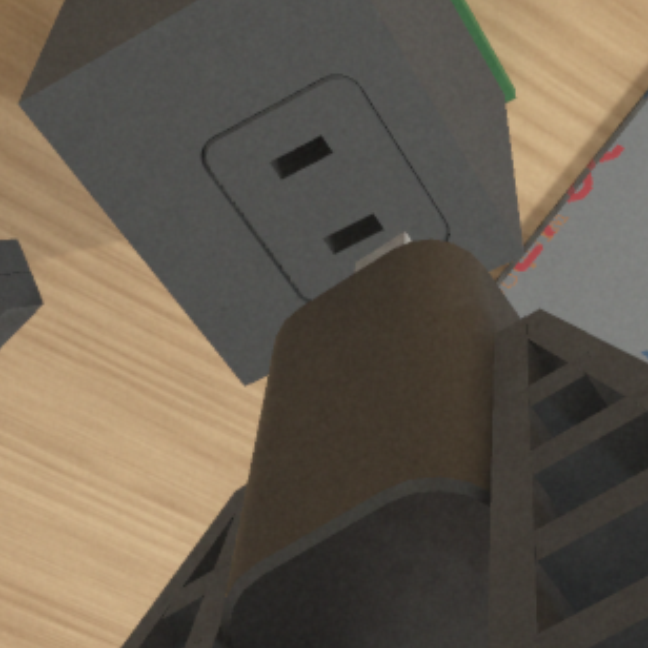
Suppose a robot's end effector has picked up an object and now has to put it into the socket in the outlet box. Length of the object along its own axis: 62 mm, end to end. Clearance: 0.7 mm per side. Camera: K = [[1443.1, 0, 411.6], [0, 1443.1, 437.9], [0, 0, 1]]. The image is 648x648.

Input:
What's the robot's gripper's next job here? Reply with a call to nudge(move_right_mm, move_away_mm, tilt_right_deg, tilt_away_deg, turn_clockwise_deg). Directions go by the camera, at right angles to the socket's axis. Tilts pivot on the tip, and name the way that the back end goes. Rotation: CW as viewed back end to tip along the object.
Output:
nudge(-10.8, 6.7, 1, 10, 4)
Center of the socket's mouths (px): (327, 196)
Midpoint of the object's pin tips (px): (417, 297)
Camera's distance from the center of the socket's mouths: 18.6 cm
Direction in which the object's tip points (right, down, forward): [0.00, -0.49, 0.87]

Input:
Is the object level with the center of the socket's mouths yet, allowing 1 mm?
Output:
No
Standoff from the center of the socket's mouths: 32.2 mm
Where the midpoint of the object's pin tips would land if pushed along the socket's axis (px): (415, 152)
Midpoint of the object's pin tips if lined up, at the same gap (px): (316, 344)
